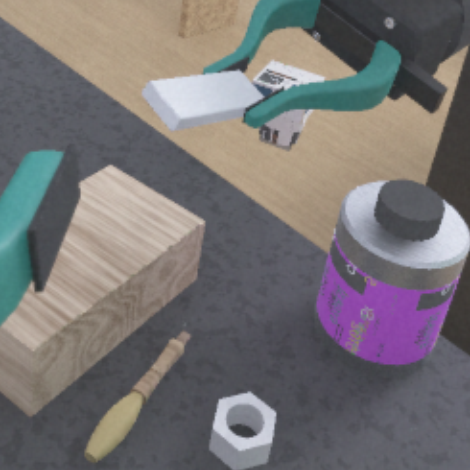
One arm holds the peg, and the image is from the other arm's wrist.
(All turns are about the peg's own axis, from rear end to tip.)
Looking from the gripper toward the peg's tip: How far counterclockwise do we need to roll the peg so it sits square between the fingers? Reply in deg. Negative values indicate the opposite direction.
-7.1
